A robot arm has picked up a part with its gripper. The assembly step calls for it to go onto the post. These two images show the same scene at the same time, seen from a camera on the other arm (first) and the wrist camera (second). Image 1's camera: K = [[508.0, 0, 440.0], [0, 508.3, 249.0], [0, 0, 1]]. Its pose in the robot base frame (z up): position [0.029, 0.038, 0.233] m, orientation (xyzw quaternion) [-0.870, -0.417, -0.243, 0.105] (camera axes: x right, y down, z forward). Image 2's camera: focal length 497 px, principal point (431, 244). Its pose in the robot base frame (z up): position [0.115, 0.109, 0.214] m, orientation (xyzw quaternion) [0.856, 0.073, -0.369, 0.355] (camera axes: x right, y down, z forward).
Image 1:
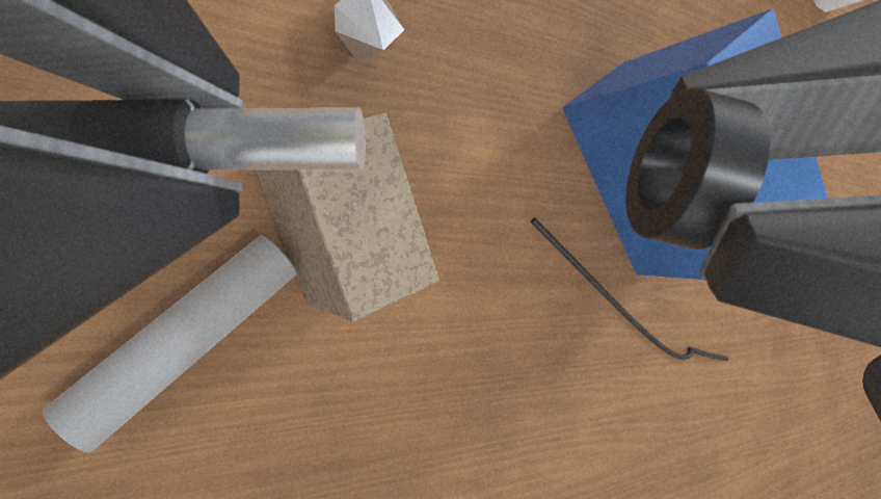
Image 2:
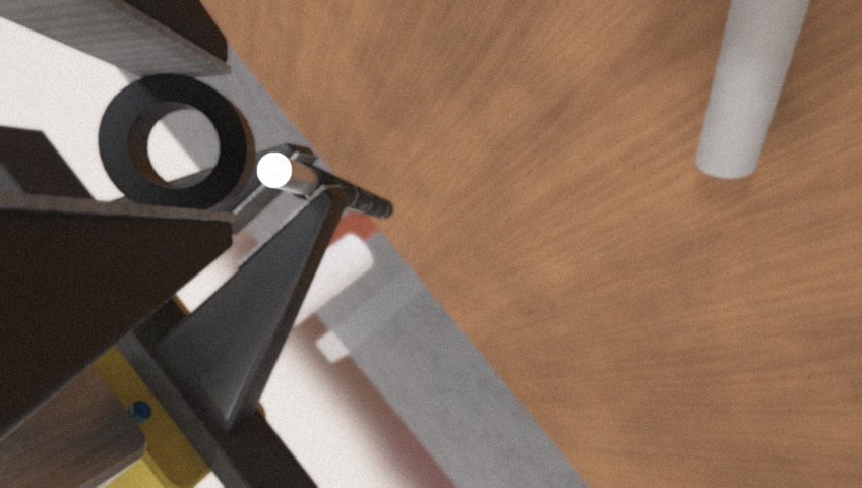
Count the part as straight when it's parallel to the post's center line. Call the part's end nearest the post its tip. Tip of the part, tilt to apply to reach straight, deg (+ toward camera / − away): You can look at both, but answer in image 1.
-4°
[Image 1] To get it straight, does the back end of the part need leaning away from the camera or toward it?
Toward the camera
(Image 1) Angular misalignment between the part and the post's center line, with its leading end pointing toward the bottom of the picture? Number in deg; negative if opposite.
-14
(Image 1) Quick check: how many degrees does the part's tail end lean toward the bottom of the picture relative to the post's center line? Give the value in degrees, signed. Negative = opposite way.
14
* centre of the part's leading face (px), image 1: (662, 163)
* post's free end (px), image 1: (360, 138)
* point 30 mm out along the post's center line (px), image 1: (646, 137)
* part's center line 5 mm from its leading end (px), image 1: (706, 174)
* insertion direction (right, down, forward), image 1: [-1.00, 0.00, 0.03]
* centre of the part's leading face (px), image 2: (190, 149)
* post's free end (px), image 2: (274, 170)
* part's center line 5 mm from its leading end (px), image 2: (176, 146)
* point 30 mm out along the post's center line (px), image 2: (182, 137)
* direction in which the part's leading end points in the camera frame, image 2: [-0.15, -0.10, 0.98]
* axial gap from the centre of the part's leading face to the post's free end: 32 mm
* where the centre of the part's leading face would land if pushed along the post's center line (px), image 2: (284, 180)
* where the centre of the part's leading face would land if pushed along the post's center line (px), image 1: (360, 165)
